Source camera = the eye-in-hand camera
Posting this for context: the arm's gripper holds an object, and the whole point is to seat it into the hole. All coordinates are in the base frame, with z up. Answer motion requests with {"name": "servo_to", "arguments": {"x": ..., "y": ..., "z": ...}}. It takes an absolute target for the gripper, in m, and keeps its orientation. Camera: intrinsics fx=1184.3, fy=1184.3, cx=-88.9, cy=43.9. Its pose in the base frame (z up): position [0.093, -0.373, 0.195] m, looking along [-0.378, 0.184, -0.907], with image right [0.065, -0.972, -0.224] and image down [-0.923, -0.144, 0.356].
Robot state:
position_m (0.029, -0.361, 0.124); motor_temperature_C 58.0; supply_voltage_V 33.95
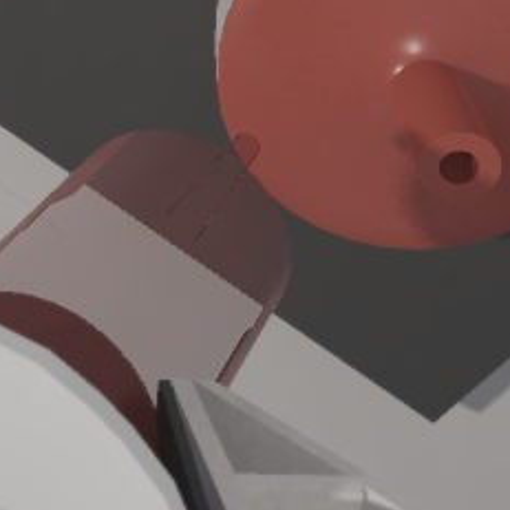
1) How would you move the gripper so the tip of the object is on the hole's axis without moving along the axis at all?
{"name": "servo_to", "arguments": {"x": 0.030, "y": -0.385, "z": 0.124}}
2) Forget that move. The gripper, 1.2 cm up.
{"name": "servo_to", "arguments": {"x": 0.029, "y": -0.361, "z": 0.136}}
